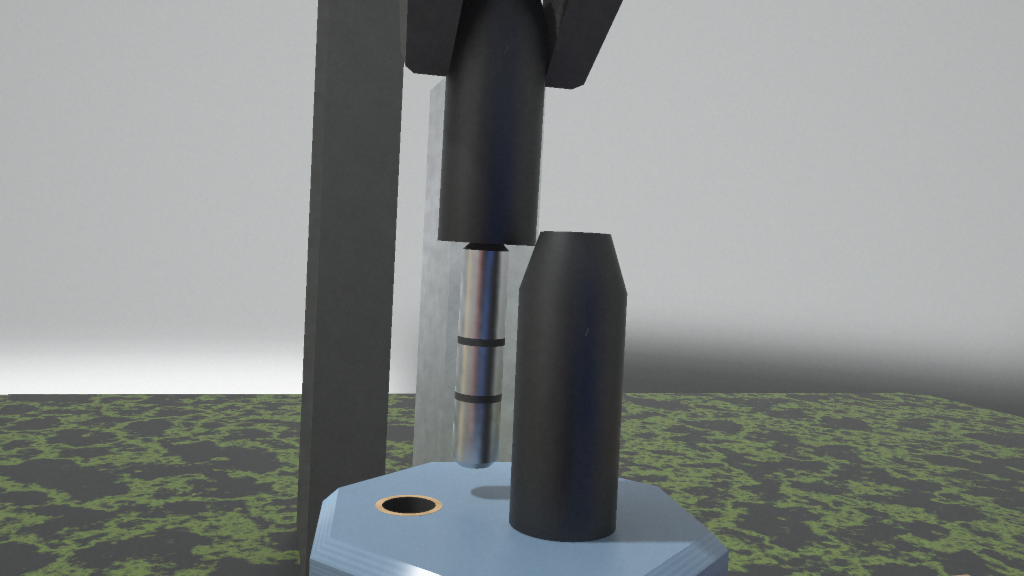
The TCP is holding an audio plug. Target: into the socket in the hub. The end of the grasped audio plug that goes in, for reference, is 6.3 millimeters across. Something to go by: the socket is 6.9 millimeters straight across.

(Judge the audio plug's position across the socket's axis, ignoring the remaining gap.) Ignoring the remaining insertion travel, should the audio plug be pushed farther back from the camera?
No.

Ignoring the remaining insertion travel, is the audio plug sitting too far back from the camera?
Yes.

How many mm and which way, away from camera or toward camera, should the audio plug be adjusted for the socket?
5.9 mm toward the camera.

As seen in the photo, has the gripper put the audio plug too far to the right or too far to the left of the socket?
It has put it too far to the right.

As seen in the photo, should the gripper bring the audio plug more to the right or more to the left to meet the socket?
It should bring it more to the left.

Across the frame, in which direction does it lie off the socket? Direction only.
right
